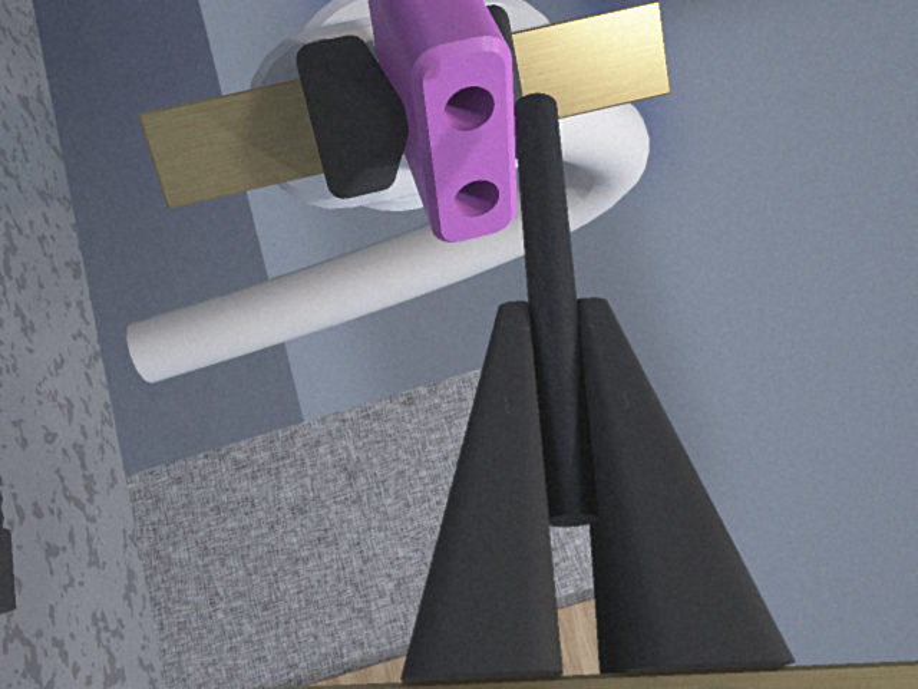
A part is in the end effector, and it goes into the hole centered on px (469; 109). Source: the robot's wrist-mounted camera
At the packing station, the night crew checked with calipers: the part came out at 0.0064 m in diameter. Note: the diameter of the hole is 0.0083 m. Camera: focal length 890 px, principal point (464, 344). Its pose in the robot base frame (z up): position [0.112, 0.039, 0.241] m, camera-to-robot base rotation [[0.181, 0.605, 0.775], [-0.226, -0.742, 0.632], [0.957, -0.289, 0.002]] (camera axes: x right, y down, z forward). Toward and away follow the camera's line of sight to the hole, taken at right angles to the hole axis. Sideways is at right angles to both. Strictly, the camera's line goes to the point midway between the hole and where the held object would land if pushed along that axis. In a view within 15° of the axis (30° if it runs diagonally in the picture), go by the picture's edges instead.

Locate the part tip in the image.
(535, 107)
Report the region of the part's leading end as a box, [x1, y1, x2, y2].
[513, 92, 557, 121]
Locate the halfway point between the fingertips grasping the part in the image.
(551, 306)
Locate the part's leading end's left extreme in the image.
(514, 113)
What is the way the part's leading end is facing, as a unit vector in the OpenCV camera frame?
[-0.04, -0.91, 0.42]
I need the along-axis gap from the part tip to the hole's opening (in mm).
11.7
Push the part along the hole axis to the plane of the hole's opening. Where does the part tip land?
(511, 63)
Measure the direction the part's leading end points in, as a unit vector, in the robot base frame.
[-0.23, 0.95, 0.23]
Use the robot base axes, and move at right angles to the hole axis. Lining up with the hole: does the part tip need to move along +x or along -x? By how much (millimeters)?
5.7 mm +x
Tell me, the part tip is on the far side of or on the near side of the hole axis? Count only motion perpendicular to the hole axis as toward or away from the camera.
Near side
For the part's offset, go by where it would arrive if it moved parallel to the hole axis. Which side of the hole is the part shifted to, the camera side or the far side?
The camera side, 3.8 mm.
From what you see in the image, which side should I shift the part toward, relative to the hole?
The left
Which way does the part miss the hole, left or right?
right
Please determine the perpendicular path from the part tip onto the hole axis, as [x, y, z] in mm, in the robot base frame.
[5.7, -0.2, -7.8]
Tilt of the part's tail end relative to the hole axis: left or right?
Left
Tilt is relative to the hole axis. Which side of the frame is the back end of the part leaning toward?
Left
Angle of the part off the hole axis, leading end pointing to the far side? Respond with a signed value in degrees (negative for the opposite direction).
-9.2
